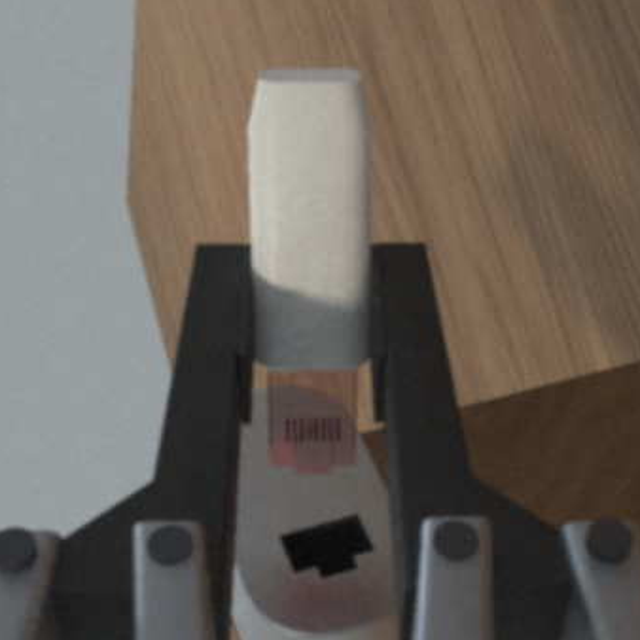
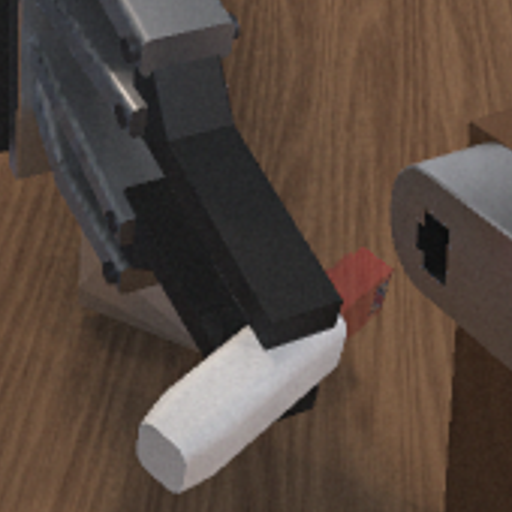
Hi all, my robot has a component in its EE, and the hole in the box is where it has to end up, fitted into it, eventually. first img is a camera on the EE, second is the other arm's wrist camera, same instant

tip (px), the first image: (313, 455)
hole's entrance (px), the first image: (326, 543)
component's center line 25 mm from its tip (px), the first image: (311, 283)
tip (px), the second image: (372, 278)
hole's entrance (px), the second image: (435, 248)
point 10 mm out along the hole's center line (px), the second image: (388, 264)
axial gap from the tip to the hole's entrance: 15.5 mm
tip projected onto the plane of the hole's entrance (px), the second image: (446, 253)
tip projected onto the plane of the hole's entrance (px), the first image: (314, 527)
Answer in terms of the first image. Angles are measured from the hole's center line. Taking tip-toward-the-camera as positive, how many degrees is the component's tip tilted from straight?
20 degrees
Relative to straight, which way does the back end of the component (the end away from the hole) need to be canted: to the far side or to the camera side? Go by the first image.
Camera side
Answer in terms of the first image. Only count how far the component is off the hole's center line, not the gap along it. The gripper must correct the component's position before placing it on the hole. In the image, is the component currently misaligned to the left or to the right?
To the left
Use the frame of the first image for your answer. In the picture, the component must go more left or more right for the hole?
More right
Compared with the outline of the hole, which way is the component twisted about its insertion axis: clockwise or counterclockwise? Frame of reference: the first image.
It's twisted clockwise.
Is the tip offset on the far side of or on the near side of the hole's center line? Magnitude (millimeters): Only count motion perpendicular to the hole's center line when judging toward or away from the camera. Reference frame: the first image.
2.9 mm to the far side
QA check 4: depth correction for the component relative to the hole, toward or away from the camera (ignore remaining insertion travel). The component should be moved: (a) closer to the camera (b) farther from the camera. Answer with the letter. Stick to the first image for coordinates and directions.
a
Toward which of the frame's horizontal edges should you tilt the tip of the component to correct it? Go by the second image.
Toward the bottom edge
